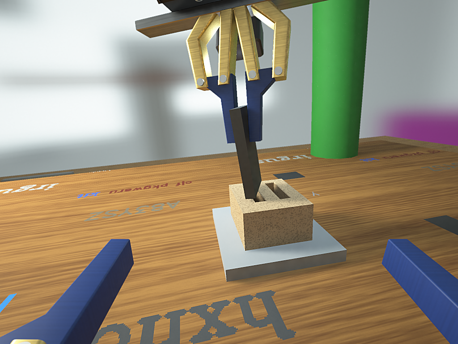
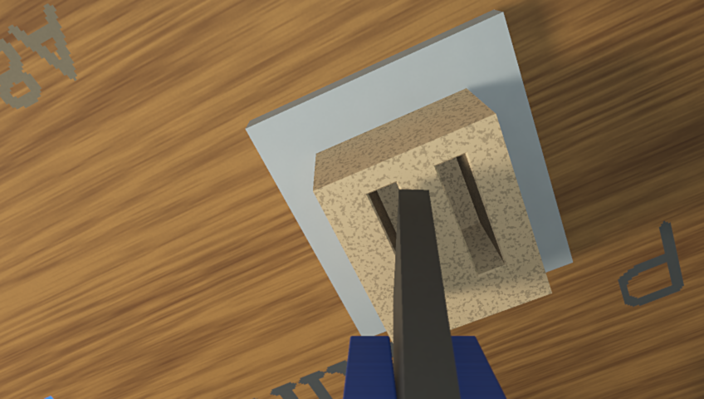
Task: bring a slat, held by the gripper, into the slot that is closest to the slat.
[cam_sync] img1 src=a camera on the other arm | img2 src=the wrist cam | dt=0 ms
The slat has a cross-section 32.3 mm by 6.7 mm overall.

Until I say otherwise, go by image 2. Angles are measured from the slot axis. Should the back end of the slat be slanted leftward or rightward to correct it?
It should be slanted rightward.

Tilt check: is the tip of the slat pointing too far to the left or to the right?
right

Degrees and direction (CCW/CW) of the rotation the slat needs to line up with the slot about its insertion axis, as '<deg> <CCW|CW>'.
24 CCW

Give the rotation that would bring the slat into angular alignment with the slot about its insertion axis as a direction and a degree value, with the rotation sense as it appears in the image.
anticlockwise 24 deg
